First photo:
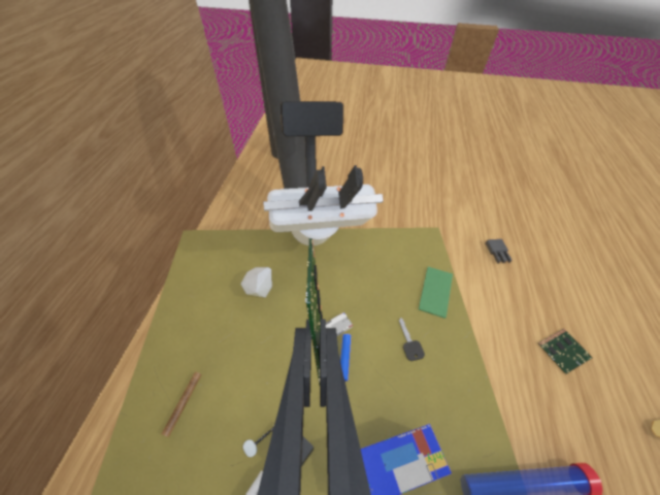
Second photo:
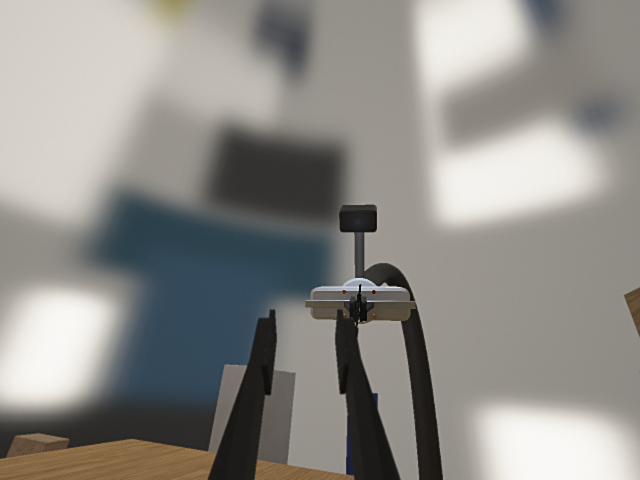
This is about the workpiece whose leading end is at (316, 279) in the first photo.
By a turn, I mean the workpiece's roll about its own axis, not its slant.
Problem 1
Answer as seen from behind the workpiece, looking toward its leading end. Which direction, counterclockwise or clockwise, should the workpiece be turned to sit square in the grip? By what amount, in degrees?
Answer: Clockwise, 6 deg

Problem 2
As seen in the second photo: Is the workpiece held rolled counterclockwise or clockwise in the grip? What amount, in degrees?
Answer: Clockwise, 6 deg

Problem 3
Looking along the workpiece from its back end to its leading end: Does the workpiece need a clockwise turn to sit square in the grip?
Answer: Yes

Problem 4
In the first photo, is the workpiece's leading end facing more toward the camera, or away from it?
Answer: Away

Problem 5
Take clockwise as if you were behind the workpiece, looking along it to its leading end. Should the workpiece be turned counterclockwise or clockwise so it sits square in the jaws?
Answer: Clockwise
